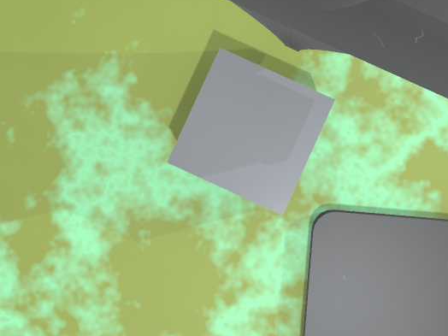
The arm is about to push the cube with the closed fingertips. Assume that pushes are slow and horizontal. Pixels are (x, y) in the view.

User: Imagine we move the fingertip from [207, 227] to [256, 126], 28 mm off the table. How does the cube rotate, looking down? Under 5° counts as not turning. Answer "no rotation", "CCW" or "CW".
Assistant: no rotation
